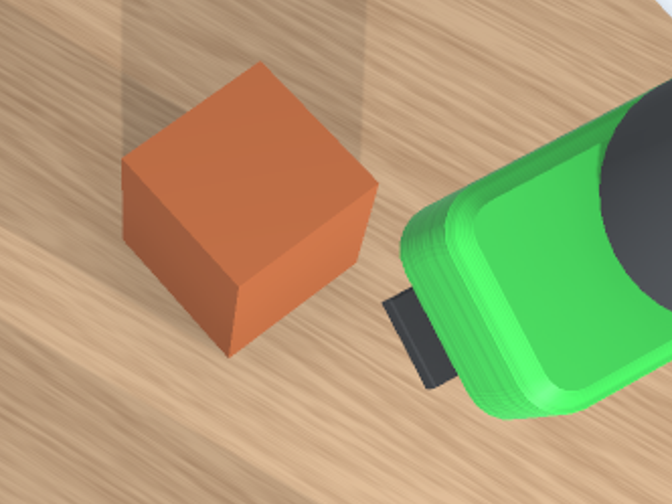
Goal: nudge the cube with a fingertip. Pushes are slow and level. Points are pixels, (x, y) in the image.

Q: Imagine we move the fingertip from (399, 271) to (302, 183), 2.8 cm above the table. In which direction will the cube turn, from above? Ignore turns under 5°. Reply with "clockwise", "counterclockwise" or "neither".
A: counterclockwise
